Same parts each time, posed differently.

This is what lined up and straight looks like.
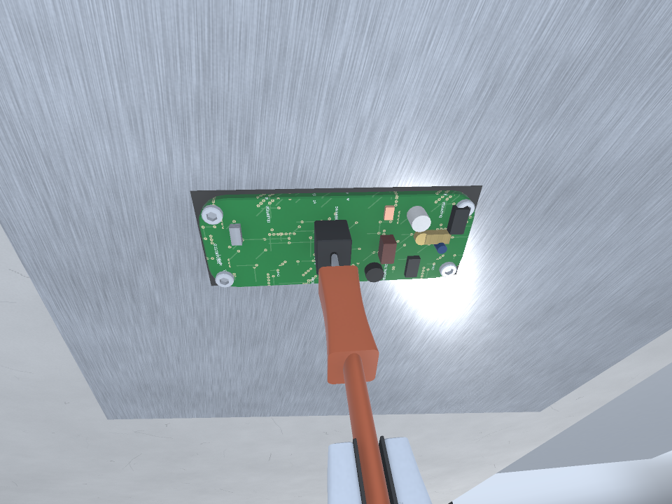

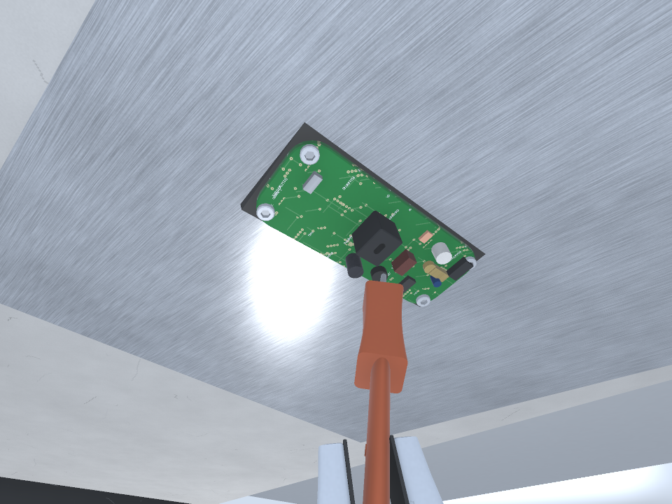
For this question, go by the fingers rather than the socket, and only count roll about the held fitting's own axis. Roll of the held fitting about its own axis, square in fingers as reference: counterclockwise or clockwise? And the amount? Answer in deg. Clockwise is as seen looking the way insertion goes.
Clockwise, 2°

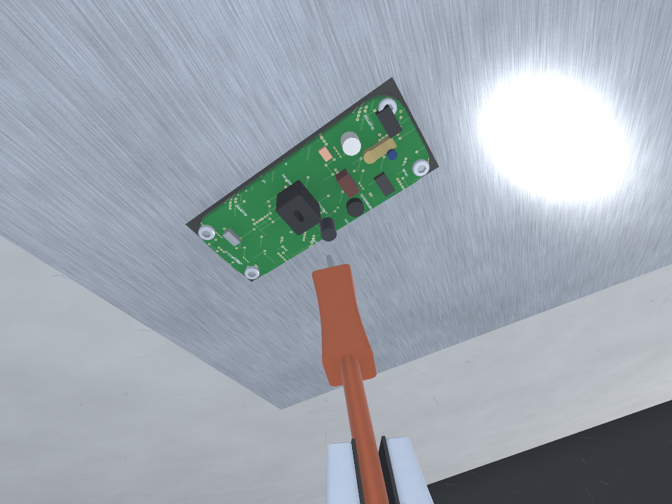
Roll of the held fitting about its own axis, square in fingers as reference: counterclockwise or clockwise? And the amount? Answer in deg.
Counterclockwise, 12°

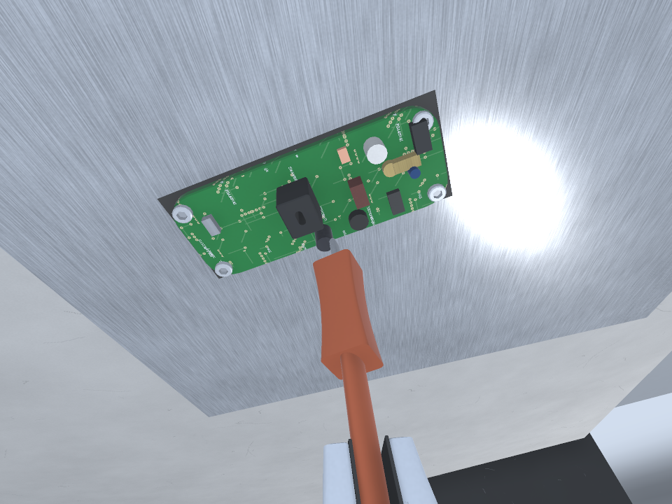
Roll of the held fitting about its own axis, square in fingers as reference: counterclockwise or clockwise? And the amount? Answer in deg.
Counterclockwise, 28°

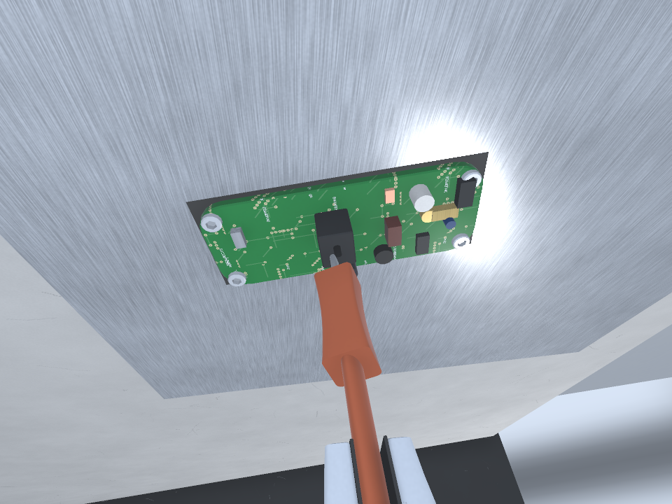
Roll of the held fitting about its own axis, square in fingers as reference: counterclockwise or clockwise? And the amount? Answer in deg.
Counterclockwise, 22°

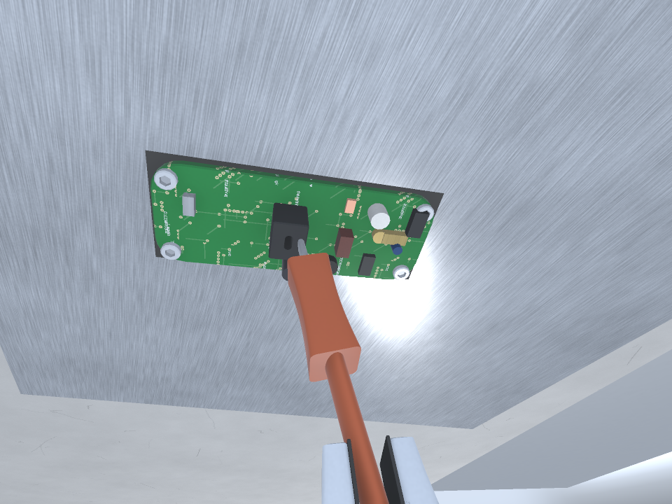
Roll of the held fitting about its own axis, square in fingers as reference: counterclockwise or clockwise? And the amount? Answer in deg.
Clockwise, 1°

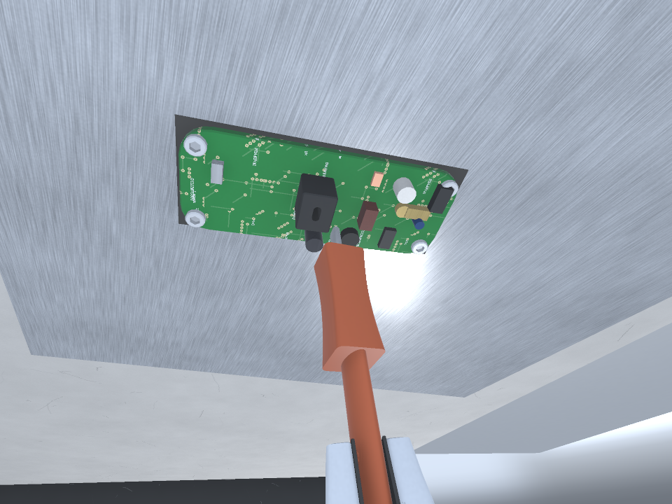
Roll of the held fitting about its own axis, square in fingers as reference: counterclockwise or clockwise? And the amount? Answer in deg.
Clockwise, 17°

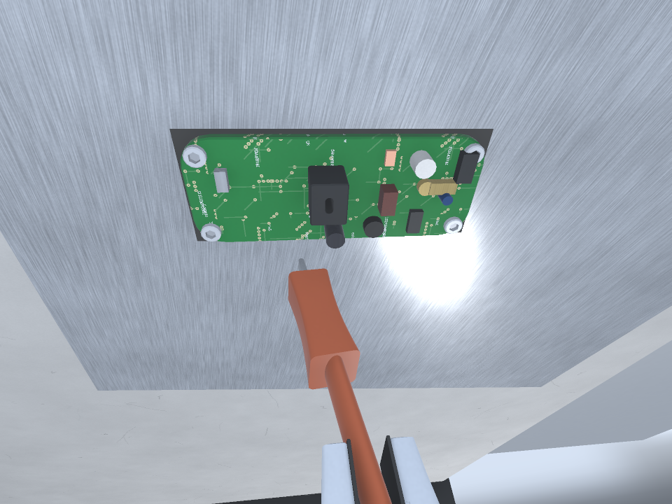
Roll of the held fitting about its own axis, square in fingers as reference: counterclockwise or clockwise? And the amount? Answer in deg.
Clockwise, 3°
